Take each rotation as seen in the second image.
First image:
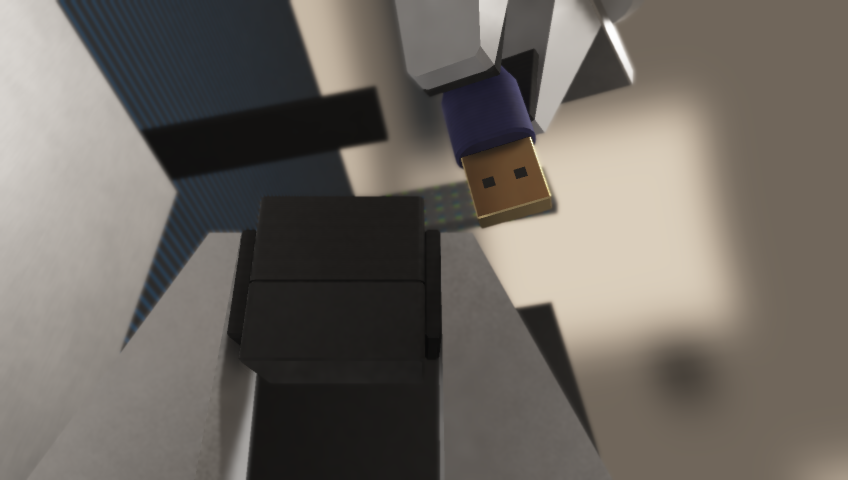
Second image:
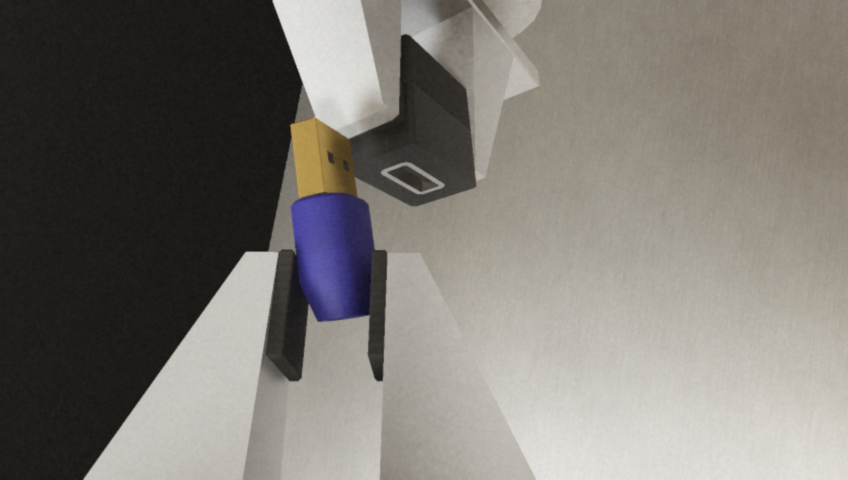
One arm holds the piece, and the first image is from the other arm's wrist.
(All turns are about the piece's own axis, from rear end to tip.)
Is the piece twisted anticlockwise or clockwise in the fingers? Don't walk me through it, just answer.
Anticlockwise
